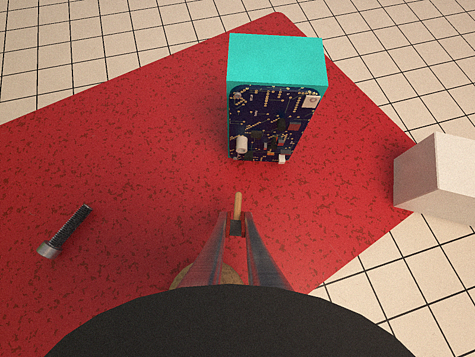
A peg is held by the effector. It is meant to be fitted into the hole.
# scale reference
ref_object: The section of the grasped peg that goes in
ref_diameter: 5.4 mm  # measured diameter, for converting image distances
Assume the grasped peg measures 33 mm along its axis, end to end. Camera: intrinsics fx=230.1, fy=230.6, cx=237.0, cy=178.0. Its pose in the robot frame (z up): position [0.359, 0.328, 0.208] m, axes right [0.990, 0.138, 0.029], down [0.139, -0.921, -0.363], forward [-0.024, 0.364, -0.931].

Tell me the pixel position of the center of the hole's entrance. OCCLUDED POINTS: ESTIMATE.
(241, 150)
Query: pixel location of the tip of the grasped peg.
(238, 191)
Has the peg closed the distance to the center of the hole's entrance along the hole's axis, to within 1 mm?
No
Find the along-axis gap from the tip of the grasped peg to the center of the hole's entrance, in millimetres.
34.0 mm
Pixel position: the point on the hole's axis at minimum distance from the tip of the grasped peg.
(240, 190)
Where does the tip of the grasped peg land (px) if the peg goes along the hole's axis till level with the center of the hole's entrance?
(240, 152)
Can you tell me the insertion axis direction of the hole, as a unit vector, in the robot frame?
[-0.10, 0.99, 0.00]
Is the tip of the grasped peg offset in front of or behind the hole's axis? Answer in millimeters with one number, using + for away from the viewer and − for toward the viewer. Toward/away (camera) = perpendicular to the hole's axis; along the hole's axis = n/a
2.7
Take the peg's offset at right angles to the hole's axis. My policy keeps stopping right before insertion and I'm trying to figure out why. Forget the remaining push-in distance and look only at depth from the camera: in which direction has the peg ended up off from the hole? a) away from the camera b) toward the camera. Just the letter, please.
a
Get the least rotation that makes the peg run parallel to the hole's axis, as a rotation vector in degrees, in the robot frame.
[0, 0, 2]
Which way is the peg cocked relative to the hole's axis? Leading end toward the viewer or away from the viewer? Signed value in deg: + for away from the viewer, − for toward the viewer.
0.1
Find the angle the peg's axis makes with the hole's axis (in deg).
2.2°
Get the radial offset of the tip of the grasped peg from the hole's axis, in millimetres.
2.9 mm
